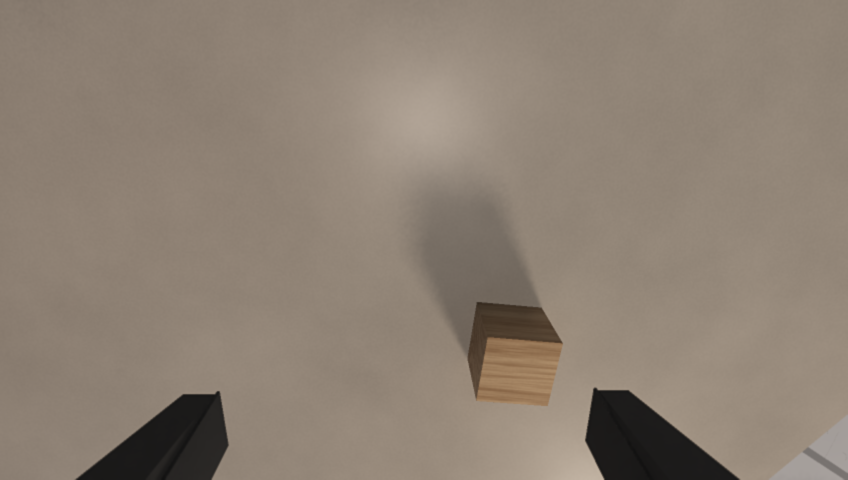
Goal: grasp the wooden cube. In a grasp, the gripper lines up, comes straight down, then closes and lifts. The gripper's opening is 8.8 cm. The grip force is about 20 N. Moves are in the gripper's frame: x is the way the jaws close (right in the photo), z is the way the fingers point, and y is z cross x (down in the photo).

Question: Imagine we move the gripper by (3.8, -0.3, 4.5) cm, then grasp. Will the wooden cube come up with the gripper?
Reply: Yes.

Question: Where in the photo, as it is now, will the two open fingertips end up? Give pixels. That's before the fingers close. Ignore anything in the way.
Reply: (392, 314) and (650, 313)

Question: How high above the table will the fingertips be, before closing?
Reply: 0.6 cm

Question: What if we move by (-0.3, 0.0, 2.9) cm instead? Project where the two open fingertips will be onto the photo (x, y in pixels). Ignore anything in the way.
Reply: (253, 350) and (544, 349)

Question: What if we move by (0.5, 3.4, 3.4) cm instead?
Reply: (293, 429) and (552, 426)

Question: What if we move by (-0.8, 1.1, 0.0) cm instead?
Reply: (198, 456) and (552, 451)

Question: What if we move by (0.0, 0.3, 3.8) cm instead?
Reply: (272, 343) and (543, 341)

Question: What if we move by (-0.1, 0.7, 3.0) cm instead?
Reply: (261, 369) and (546, 367)

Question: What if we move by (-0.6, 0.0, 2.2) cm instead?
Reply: (233, 365) and (540, 362)

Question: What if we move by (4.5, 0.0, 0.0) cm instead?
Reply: (412, 416) and (766, 412)
